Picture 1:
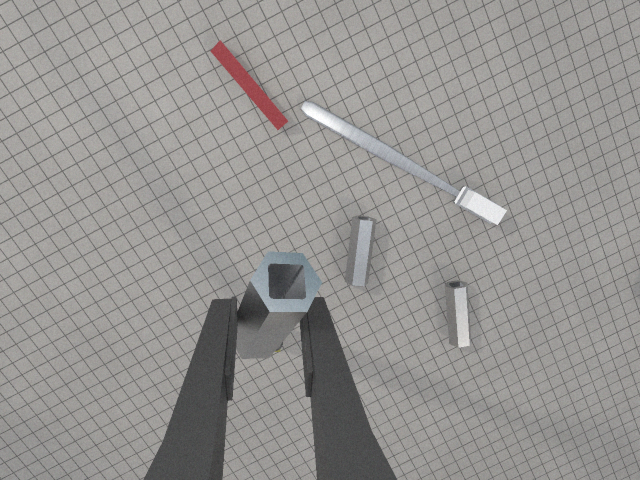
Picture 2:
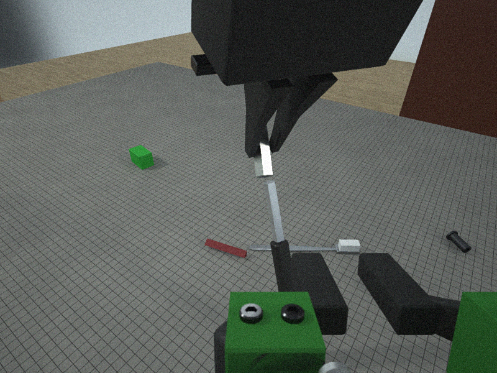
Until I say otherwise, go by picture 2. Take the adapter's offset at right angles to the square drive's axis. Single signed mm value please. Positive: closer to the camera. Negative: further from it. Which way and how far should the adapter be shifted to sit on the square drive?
-1

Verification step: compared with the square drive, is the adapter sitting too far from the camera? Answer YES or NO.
NO

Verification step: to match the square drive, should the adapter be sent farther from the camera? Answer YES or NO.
YES

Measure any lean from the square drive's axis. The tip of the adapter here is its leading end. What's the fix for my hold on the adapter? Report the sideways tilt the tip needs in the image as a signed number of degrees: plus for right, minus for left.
3.0°

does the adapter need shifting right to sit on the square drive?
yes

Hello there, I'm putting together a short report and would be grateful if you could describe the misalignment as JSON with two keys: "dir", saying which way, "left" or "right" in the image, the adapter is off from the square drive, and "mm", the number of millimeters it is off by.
{"dir": "left", "mm": 2}

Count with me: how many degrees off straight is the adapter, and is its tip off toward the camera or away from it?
18.5 degrees, toward the camera.

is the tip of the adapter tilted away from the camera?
no
